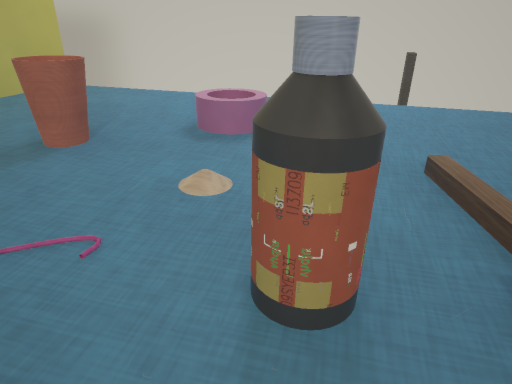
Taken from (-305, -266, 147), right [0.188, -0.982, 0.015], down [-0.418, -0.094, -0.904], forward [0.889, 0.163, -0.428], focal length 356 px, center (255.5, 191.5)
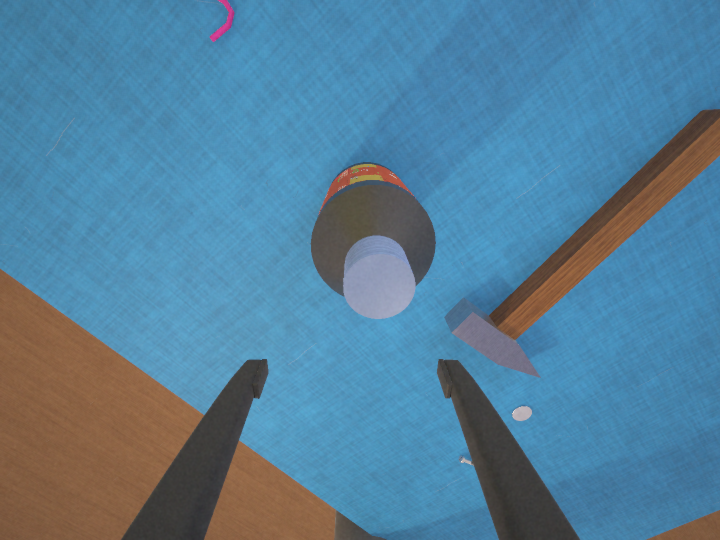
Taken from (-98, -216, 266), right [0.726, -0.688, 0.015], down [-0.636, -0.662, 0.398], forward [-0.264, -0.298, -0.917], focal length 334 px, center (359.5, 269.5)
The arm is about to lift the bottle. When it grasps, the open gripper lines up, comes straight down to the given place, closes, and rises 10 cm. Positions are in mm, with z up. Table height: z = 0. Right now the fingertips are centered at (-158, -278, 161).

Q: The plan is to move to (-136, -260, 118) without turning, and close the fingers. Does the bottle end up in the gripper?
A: Yes.

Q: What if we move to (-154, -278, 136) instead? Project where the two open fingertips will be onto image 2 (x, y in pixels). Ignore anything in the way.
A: (286, 324) and (430, 324)

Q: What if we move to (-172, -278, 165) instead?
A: (242, 391) and (411, 391)
